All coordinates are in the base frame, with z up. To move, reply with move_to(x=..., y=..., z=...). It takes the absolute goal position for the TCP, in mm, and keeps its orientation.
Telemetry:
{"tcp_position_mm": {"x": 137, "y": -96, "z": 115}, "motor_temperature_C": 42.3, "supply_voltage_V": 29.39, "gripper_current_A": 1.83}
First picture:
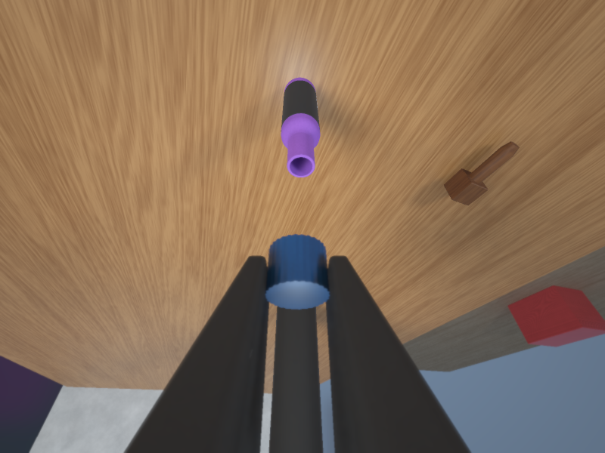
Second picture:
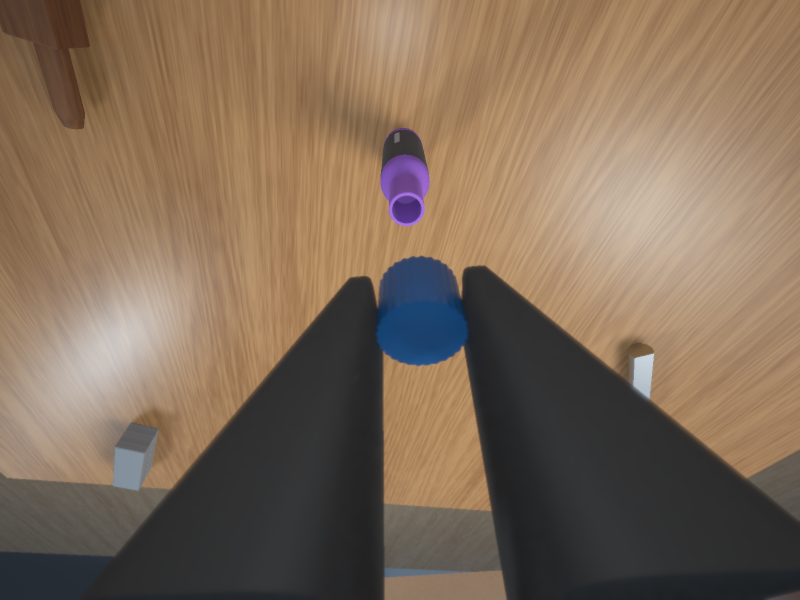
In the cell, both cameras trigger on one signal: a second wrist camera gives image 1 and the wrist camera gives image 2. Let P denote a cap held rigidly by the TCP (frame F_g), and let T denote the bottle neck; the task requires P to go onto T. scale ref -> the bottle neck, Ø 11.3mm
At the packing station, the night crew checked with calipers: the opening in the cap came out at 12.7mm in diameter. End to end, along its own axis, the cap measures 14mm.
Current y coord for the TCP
-96
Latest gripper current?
1.83 A
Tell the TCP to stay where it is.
move_to(x=137, y=-96, z=115)
